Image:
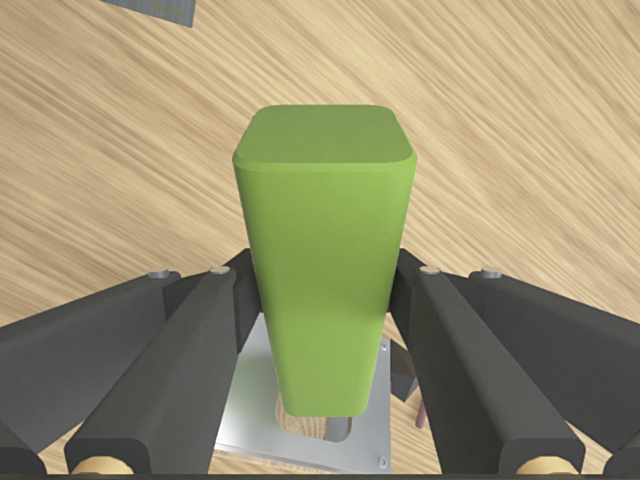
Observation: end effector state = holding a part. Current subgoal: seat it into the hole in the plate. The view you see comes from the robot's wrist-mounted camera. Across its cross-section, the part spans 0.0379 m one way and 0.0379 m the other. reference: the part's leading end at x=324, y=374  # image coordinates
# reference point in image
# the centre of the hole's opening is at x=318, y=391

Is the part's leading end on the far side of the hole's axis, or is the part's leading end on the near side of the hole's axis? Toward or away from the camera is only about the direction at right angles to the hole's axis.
Near side
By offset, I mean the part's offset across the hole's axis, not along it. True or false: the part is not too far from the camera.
True
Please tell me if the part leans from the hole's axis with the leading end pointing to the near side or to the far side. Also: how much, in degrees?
Far side, 15°
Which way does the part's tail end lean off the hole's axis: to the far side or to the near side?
Near side
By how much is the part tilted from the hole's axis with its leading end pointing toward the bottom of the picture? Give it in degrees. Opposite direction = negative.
+23
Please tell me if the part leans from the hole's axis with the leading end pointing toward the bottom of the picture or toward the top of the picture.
Down
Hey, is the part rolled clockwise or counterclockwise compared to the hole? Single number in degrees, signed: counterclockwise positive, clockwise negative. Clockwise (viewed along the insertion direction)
+5
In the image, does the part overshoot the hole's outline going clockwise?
No.
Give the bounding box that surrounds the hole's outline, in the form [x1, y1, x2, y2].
[271, 341, 355, 446]
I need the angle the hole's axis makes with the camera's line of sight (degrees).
25°
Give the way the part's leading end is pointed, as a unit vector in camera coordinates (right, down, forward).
[0.00, 0.77, 0.64]
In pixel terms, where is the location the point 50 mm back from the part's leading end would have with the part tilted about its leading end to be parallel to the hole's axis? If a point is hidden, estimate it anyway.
x=381, y=341
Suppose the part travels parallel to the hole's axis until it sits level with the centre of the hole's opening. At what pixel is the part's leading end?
x=308, y=384
